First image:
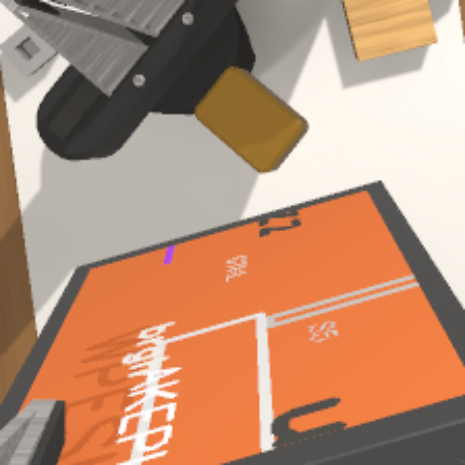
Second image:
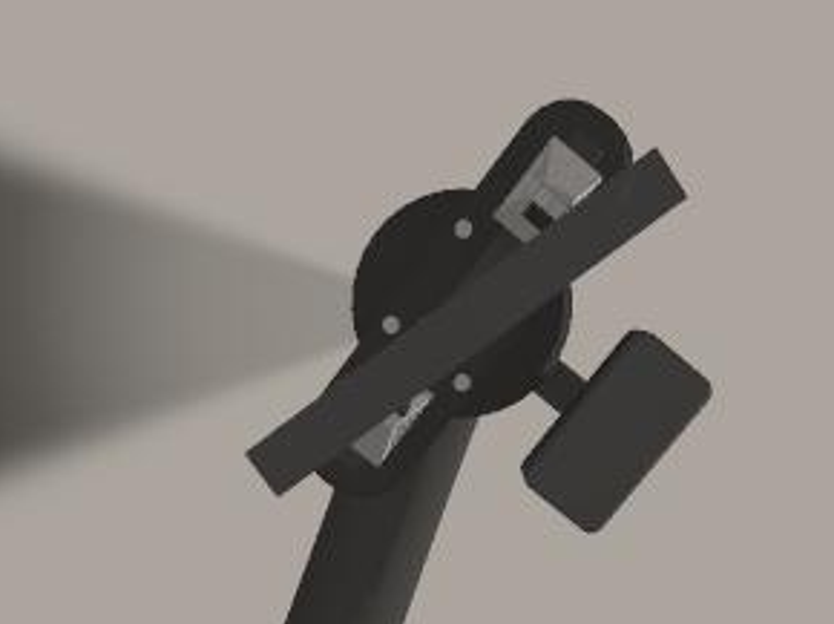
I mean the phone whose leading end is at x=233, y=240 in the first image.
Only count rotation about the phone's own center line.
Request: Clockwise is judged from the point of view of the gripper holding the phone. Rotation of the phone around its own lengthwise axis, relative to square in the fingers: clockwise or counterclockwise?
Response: Counterclockwise

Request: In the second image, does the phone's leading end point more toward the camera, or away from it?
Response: Toward
